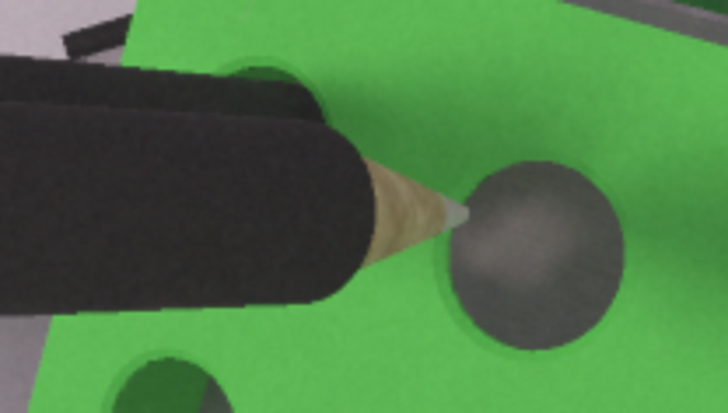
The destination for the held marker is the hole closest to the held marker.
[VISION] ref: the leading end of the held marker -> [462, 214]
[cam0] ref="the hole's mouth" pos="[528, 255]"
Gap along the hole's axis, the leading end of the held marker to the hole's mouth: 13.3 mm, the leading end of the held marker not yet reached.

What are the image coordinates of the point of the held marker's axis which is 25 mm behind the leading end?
[324, 212]
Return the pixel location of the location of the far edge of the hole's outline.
[442, 255]
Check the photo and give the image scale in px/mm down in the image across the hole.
8.7
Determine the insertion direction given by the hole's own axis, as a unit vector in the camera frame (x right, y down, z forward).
[0.71, -0.04, 0.70]
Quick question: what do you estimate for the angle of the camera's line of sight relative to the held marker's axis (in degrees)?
32.6°
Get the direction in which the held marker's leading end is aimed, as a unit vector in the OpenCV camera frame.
[0.76, -0.03, 0.65]
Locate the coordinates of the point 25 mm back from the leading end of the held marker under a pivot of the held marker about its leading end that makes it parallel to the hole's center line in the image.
[337, 212]
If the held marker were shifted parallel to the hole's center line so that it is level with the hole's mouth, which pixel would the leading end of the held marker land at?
[520, 215]
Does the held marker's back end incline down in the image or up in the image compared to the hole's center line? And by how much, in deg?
0.0°
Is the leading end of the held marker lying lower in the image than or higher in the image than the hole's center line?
Higher
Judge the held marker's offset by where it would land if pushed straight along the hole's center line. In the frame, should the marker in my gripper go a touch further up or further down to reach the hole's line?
down
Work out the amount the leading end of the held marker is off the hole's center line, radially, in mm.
4.8 mm
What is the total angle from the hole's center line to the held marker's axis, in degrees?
3.5°
